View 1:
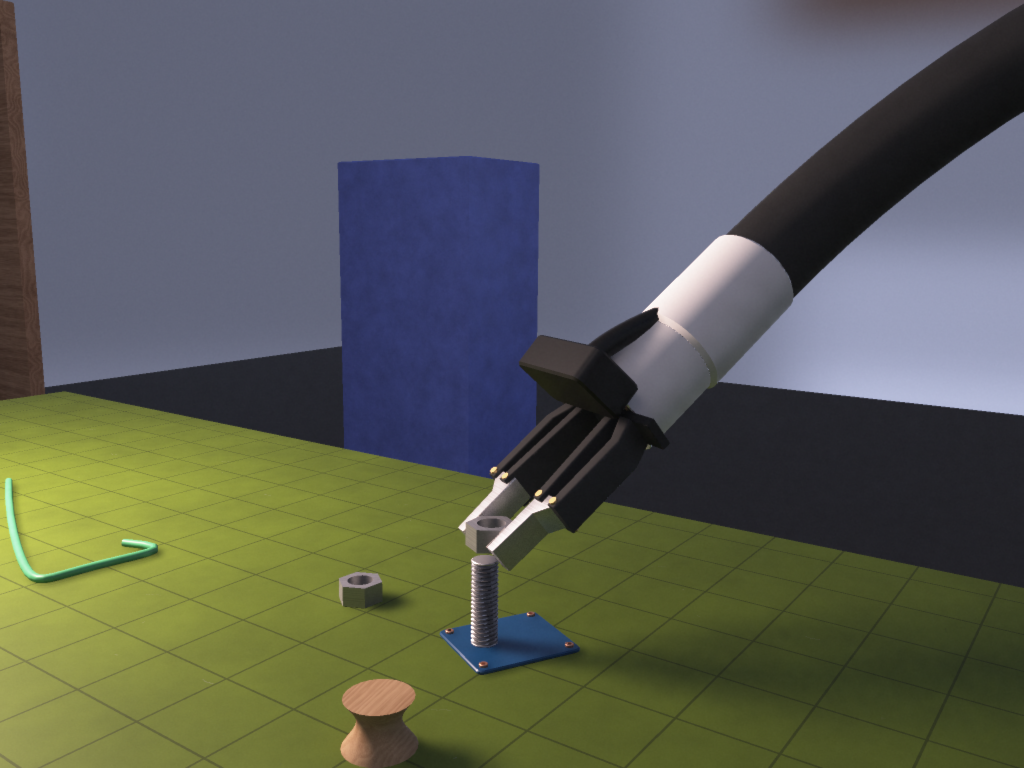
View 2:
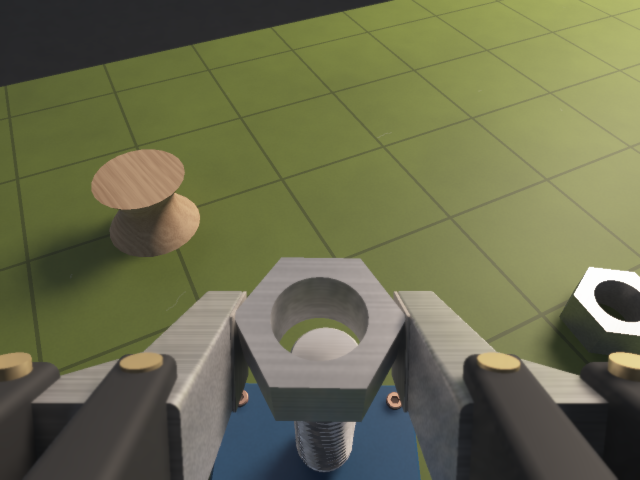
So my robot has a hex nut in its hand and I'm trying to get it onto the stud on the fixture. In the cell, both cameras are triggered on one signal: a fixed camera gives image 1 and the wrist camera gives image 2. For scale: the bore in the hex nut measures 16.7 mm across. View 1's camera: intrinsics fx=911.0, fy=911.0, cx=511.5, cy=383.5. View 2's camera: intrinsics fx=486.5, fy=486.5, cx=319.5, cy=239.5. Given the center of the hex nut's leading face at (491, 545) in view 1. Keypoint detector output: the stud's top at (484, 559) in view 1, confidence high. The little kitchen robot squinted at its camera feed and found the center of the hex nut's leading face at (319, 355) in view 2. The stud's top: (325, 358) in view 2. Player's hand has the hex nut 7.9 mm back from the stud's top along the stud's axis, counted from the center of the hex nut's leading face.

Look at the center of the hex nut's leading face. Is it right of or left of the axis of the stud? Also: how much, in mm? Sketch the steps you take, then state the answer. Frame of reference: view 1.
Bottom at (491, 545), stud at (484, 559)
Gap along the axis ≈ 7.9 mm
Pushed straight on, it lands at (491, 559)
Its miss has a component of 6.4 px right
Scale that way ≈ 1.75 px/mm
Offset = 6.4 / 1.75 = 3.7 mm
=> right, 3.7 mm
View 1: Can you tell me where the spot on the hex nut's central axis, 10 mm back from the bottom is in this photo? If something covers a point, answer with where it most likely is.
(491, 529)
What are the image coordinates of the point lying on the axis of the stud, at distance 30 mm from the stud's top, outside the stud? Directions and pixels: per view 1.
(485, 508)
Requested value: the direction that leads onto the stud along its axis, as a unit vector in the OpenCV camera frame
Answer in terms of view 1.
[-0.01, 0.99, 0.17]
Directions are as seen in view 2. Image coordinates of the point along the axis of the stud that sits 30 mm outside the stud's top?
(327, 268)
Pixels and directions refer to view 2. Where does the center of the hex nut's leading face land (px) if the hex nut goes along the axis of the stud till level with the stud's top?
(319, 374)
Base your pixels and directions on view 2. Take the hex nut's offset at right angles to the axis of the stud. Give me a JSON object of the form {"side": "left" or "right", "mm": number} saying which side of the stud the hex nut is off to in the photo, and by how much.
{"side": "left", "mm": 1.2}
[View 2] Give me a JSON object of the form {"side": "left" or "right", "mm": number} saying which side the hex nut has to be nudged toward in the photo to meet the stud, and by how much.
{"side": "right", "mm": 1.2}
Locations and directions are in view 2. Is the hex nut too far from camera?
No
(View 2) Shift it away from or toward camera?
Away
